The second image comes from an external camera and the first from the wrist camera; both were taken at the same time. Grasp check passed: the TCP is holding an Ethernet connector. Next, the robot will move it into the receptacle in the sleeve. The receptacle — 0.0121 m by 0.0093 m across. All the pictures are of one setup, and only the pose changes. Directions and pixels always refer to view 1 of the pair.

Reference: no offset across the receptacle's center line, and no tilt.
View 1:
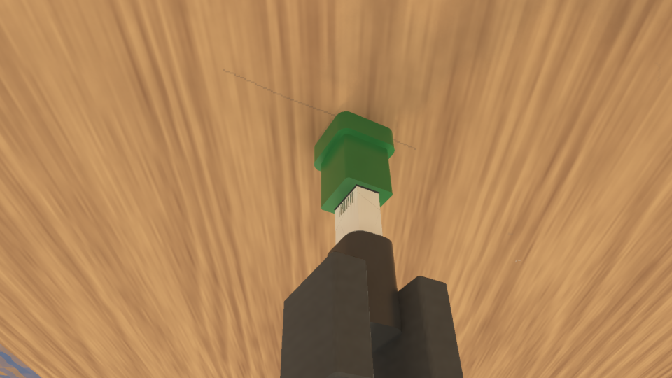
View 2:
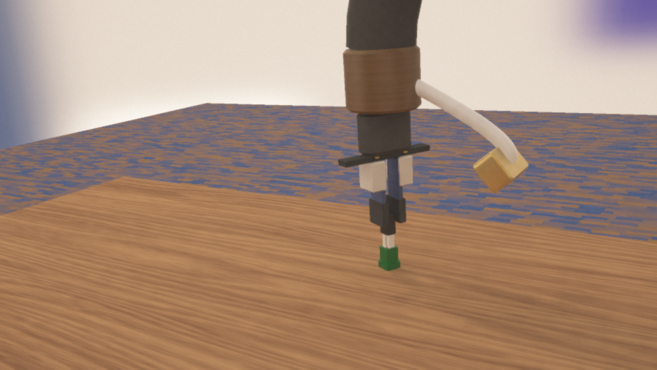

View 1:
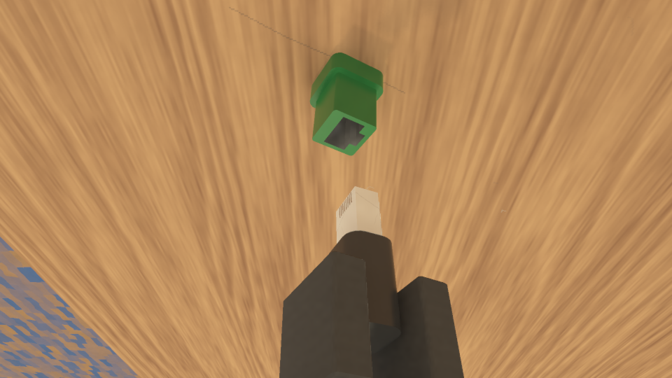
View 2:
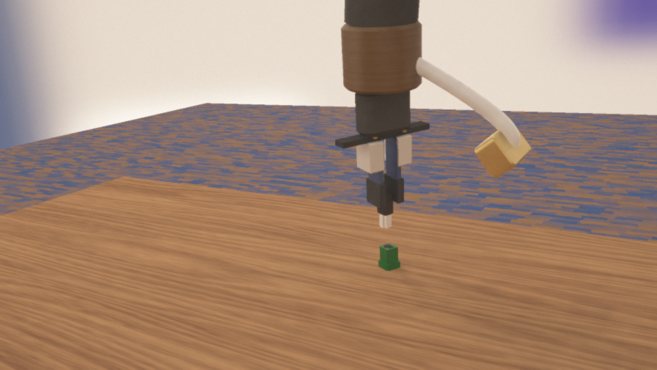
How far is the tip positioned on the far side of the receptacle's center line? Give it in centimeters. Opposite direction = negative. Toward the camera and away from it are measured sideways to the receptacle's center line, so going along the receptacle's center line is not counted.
0.03
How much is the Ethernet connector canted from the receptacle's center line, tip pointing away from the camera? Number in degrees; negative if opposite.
3.1
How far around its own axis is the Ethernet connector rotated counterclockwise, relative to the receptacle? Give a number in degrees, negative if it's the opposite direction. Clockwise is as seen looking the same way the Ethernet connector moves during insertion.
4.3
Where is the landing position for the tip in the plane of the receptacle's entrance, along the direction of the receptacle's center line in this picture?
[358, 135]

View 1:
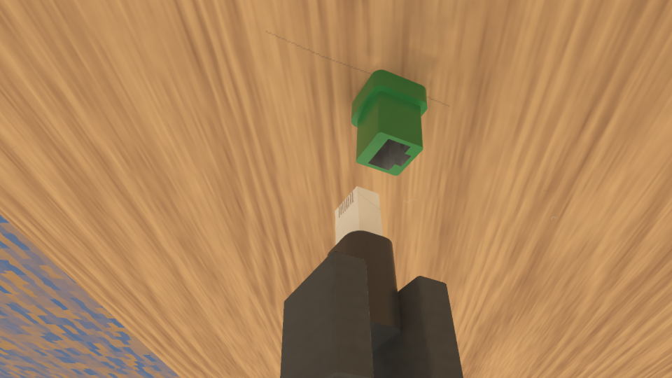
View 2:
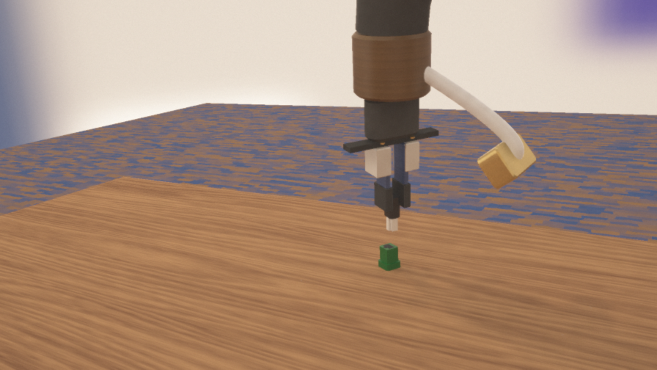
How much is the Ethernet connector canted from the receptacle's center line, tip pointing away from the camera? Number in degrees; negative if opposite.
4.2
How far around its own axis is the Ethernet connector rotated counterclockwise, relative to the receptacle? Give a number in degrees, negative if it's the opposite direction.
-4.1
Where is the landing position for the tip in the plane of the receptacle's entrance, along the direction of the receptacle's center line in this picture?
[358, 154]

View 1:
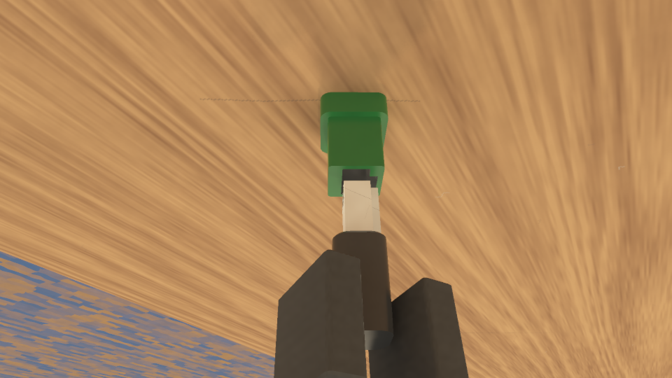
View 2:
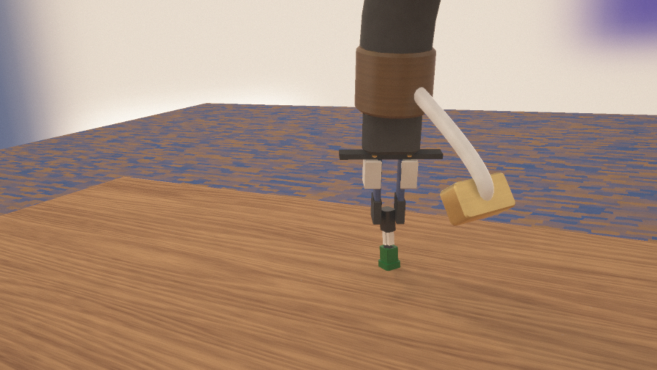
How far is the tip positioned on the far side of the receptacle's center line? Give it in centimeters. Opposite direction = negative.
-0.01
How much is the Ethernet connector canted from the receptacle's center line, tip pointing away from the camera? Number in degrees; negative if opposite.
-0.1
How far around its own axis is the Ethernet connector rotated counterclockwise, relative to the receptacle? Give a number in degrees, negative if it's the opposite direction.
0.0
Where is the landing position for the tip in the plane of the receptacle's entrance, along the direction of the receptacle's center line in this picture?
[355, 181]

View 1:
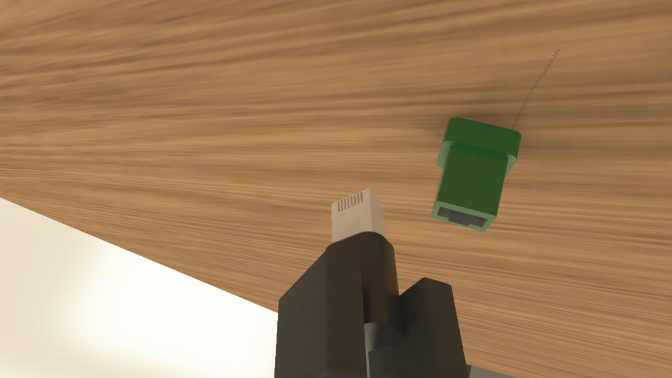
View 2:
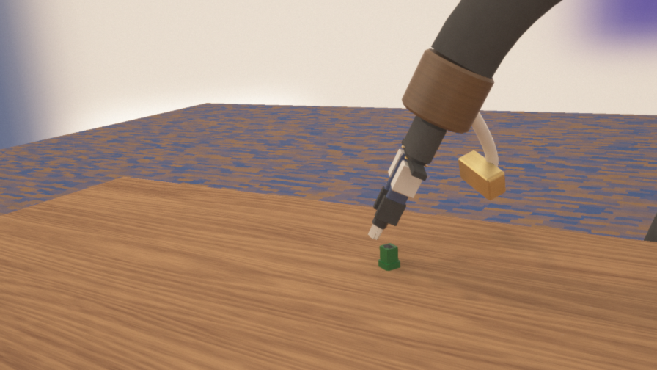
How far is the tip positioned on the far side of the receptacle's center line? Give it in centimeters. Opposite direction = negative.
0.14
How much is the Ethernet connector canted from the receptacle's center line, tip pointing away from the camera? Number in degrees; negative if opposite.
20.8
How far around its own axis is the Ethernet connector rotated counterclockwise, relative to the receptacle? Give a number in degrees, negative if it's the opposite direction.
32.7
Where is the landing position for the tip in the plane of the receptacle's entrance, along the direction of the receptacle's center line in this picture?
[359, 191]

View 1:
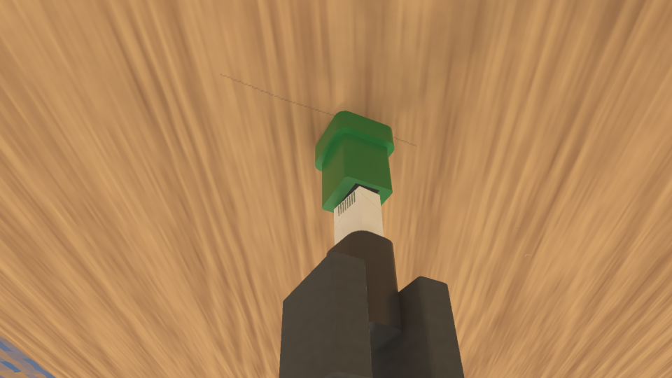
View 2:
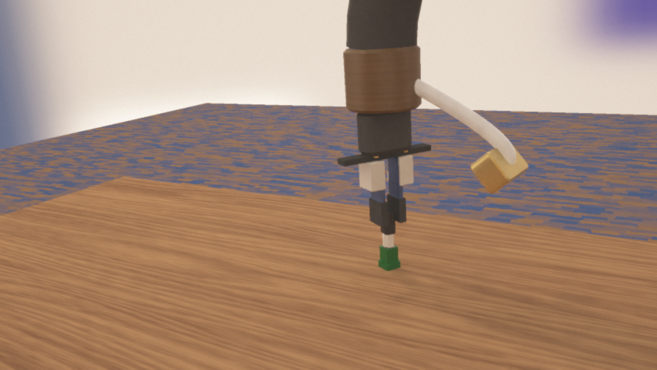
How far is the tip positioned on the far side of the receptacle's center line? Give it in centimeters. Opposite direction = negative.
0.00
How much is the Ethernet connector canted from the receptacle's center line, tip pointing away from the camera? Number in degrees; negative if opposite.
0.0
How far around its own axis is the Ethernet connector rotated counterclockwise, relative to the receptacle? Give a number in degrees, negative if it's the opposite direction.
-8.4
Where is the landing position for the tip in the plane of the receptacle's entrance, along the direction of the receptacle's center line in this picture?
[356, 200]
